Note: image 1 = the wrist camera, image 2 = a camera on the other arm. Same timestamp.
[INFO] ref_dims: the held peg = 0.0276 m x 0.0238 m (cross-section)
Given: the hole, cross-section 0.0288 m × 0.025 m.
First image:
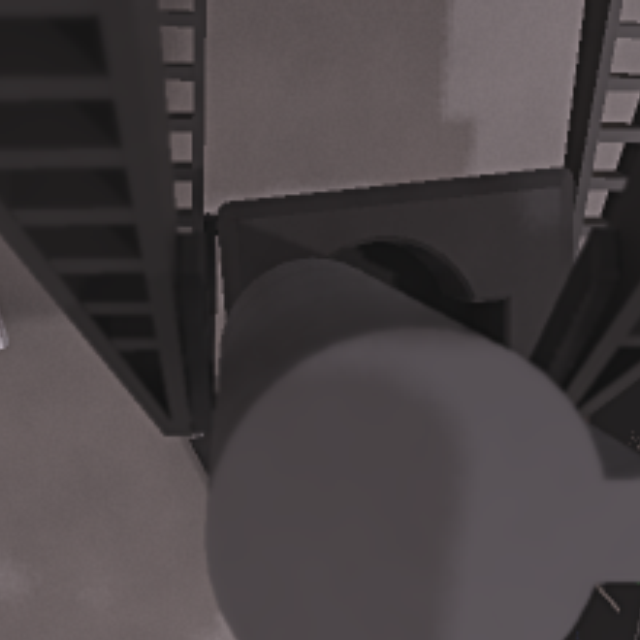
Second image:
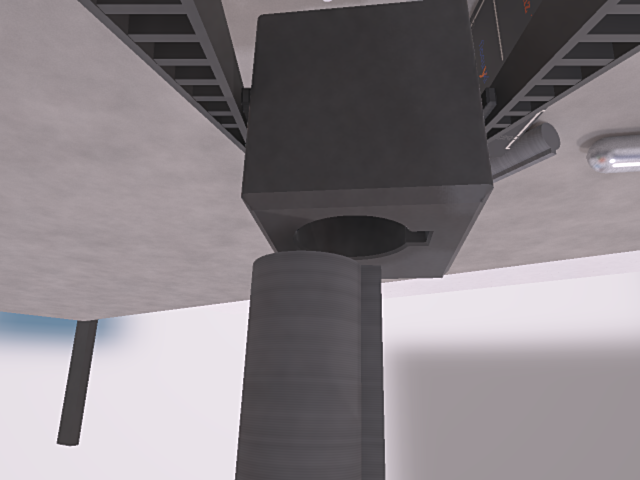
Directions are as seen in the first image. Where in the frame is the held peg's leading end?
(311, 356)
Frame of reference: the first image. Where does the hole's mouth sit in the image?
(382, 341)
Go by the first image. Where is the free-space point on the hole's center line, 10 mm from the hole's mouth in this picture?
(392, 348)
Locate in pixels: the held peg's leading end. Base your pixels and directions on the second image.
(307, 268)
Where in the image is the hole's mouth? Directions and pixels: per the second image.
(352, 240)
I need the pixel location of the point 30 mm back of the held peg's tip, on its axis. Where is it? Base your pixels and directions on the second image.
(301, 415)
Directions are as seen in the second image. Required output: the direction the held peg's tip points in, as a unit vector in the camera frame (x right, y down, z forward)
[0.03, -0.94, 0.34]
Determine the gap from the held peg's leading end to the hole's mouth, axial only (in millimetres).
6.1 mm
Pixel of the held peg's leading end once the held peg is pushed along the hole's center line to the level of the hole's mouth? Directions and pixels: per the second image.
(308, 242)
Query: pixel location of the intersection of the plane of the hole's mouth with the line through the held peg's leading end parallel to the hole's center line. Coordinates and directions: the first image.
(308, 352)
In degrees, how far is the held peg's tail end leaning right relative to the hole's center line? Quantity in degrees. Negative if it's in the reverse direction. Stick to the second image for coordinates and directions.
-1
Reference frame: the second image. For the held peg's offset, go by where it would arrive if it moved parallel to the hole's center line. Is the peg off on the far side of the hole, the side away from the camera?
Yes
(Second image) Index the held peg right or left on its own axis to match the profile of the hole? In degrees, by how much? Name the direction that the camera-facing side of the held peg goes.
Left, 4°
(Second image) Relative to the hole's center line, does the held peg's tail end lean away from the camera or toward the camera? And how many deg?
Away, 1°
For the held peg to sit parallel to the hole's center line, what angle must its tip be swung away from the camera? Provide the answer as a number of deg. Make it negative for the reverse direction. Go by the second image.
+1
